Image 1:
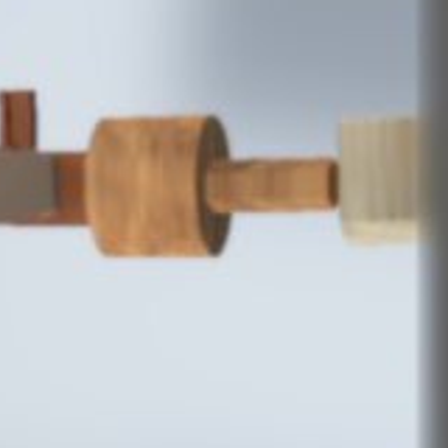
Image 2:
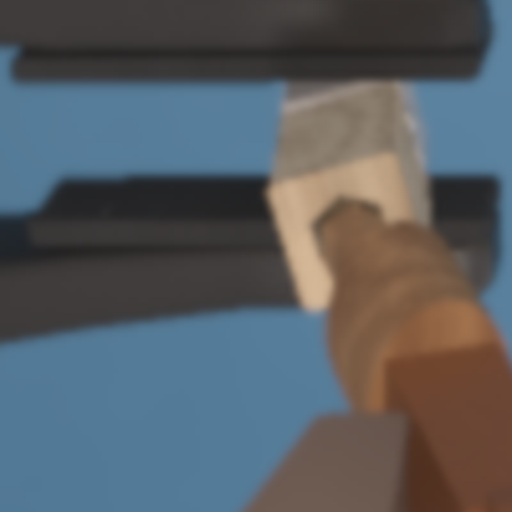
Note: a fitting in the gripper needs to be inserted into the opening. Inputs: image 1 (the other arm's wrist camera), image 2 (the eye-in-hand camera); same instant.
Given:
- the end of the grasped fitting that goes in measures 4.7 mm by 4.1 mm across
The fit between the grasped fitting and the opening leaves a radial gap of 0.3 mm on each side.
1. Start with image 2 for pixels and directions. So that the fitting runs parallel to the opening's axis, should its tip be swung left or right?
right
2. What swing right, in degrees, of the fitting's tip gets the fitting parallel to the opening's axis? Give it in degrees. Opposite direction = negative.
15
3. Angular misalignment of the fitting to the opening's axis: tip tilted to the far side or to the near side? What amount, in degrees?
near side, 1 degree
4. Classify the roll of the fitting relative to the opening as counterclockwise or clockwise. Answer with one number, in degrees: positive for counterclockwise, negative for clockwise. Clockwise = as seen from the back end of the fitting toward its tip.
-16
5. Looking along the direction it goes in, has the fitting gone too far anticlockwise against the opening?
No
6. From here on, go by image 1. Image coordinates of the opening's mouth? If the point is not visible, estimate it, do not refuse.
(342, 184)
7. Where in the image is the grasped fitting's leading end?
(334, 184)
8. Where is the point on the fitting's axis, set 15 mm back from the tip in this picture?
(176, 186)
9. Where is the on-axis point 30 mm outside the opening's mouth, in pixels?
(3, 199)
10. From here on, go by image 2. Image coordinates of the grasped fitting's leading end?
(352, 236)
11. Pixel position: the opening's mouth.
(350, 232)
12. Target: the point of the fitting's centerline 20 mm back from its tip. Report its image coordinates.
(432, 387)
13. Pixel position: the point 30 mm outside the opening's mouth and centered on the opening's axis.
(334, 473)
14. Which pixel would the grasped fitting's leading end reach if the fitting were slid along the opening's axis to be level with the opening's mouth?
(352, 232)
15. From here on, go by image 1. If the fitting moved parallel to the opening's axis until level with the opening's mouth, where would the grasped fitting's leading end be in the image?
(342, 184)
